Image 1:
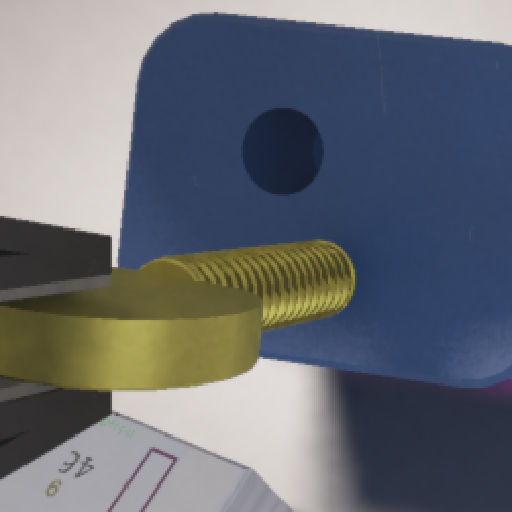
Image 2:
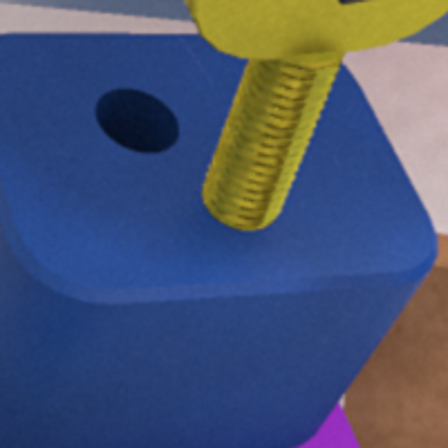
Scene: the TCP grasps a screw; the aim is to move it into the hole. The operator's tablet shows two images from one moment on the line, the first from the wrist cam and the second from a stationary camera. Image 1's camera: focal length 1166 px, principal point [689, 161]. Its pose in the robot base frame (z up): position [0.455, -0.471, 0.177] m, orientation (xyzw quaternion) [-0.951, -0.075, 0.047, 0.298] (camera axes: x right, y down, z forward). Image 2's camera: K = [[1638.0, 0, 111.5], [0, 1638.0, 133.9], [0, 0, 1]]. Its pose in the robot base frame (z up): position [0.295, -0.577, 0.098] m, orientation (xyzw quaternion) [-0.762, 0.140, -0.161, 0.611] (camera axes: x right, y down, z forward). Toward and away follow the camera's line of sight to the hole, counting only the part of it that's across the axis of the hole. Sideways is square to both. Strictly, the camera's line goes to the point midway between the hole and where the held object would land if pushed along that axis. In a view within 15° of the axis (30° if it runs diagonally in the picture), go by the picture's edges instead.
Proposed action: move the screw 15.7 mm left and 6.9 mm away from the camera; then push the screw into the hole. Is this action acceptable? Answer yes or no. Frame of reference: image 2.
No. Swing the screw's rear end 5° right and 5° away from the camera, pivoting on its tip. Then make that move, and slide it straight in.
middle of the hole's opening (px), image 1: [282, 151]
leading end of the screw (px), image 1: [322, 278]
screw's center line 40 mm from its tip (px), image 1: [81, 319]
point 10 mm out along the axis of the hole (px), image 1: [242, 150]
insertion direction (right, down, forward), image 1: [0.13, 0.00, 0.99]
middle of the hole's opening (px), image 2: [137, 120]
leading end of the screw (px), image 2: [240, 201]
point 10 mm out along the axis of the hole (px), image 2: [163, 64]
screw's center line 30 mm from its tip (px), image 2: [307, 26]
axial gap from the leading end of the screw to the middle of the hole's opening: 1.8 mm
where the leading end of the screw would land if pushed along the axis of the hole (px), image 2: [234, 210]
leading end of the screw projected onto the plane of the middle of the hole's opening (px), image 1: [329, 276]
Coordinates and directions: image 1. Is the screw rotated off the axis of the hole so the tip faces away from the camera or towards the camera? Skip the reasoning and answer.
towards
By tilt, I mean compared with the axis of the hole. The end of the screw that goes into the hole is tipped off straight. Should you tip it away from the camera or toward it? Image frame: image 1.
away
